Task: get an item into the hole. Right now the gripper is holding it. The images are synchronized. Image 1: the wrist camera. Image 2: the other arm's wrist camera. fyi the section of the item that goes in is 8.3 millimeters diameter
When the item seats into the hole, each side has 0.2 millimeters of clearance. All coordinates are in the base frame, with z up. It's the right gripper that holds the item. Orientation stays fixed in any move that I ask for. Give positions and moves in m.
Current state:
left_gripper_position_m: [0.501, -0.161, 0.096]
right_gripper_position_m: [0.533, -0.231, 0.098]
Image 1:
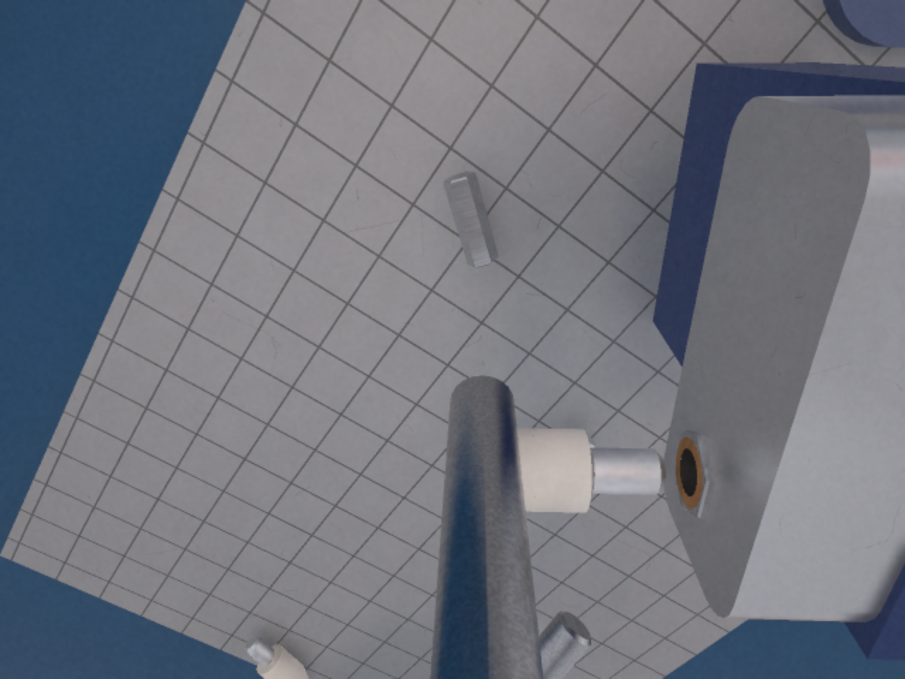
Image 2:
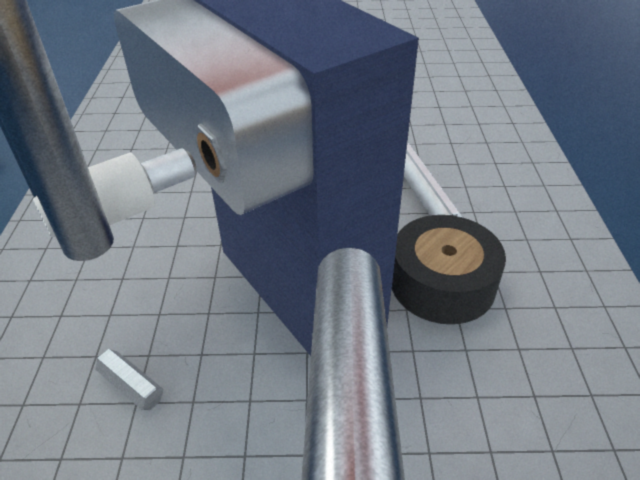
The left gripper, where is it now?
[0.501, -0.161, 0.096]
